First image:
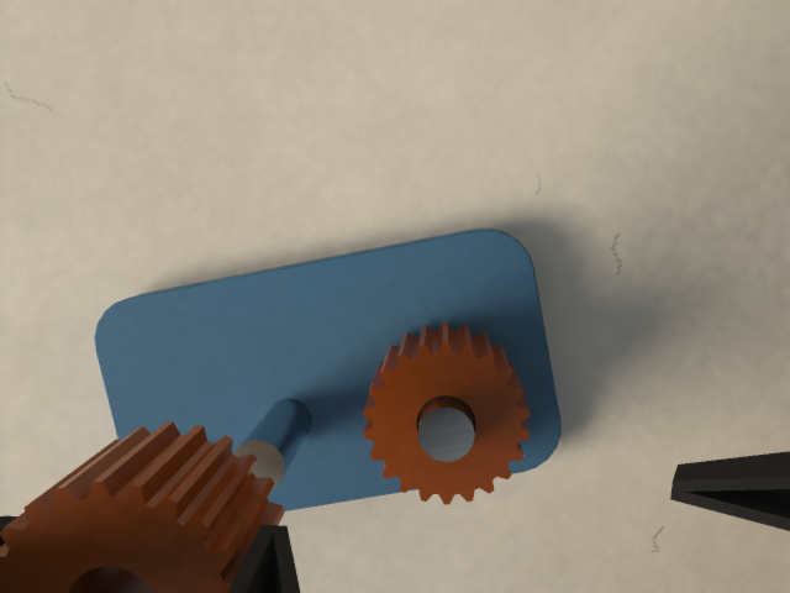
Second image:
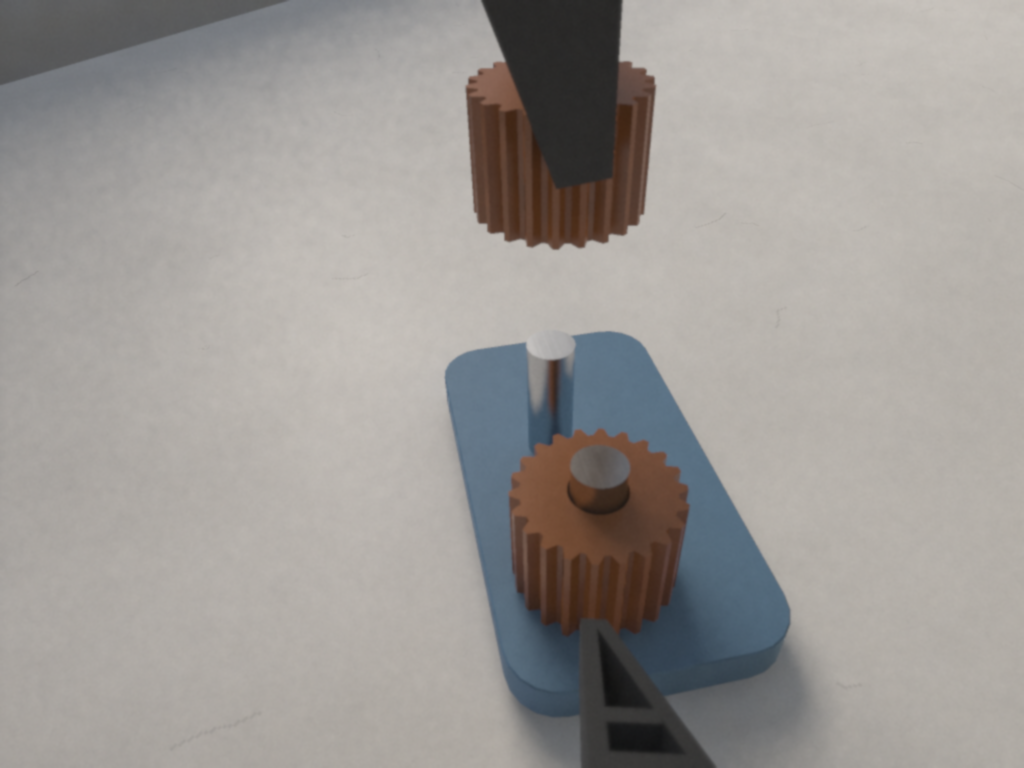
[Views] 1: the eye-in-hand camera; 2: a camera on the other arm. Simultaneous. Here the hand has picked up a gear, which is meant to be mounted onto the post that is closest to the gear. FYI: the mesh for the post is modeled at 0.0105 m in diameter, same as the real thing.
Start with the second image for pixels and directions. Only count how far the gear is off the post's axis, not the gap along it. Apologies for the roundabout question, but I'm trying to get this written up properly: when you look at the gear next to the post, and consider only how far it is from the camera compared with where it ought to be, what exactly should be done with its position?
Move it closer to the camera
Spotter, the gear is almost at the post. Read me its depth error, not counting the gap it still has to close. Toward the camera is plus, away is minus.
-5 mm
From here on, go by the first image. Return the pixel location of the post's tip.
[257, 467]
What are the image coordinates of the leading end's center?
[179, 526]
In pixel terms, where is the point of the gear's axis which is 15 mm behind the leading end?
[140, 576]
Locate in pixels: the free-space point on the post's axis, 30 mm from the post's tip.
[208, 538]
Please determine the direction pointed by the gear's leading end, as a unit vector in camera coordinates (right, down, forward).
[0.06, -0.13, 0.99]
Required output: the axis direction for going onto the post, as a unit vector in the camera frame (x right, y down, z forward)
[0.06, -0.13, 0.99]
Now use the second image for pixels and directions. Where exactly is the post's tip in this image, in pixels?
[550, 344]
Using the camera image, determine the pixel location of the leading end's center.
[558, 206]
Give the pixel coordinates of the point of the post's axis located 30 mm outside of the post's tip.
[551, 216]
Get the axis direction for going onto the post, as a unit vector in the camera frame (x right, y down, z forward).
[0.03, 0.76, 0.64]
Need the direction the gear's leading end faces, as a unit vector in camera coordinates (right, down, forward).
[0.03, 0.76, 0.64]
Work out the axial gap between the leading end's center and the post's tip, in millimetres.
30 mm
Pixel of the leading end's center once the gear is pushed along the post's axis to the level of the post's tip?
[557, 331]
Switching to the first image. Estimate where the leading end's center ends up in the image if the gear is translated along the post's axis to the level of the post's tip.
[233, 458]
